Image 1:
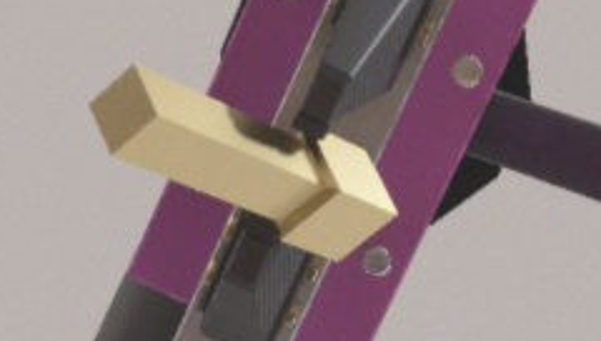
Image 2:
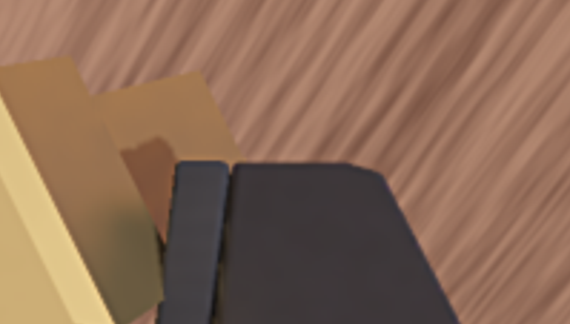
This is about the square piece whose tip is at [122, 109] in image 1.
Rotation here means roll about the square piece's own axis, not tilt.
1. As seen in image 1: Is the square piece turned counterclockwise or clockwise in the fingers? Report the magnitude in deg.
Clockwise, 27°

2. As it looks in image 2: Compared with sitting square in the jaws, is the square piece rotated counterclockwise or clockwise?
Counterclockwise

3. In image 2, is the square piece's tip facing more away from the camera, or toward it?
Away
